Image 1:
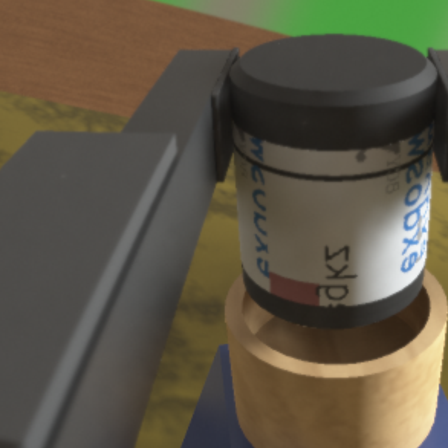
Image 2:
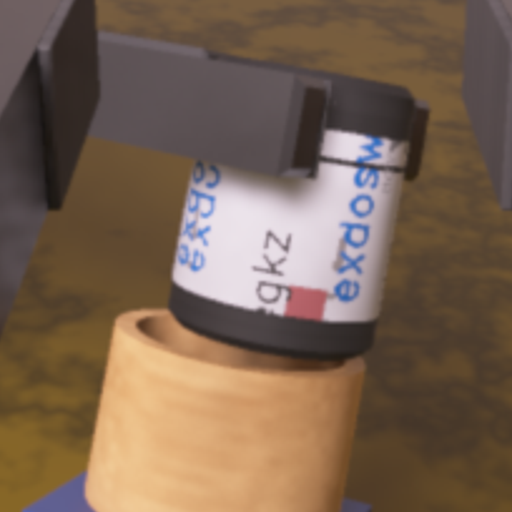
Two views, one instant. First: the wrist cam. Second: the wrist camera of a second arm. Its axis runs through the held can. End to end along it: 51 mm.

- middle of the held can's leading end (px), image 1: (333, 278)
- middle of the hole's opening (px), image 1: (336, 301)
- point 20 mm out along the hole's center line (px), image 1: (336, 223)
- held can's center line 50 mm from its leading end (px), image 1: (333, 61)
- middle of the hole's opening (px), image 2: (240, 341)
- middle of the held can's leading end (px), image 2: (268, 334)
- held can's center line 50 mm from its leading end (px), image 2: (315, 74)
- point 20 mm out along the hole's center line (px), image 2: (259, 236)
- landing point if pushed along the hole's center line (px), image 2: (266, 347)
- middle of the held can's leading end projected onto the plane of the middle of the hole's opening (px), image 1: (333, 287)

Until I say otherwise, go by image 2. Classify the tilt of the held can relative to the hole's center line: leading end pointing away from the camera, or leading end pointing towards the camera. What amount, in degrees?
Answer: 0 degrees

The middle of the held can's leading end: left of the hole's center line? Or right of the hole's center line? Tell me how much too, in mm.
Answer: right, 5.0 mm

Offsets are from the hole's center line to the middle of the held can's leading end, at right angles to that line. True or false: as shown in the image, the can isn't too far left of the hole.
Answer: True

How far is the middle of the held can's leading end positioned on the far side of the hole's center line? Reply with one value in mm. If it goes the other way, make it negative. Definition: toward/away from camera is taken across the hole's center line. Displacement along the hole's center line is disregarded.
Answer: -1.7

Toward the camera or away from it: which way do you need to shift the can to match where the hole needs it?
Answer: Away
